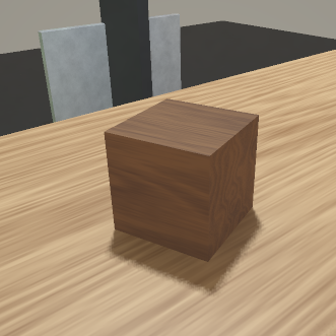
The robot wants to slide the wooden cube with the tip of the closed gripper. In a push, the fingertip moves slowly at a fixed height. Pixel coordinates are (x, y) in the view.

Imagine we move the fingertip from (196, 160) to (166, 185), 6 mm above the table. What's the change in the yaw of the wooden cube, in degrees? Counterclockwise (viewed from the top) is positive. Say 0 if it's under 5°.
20
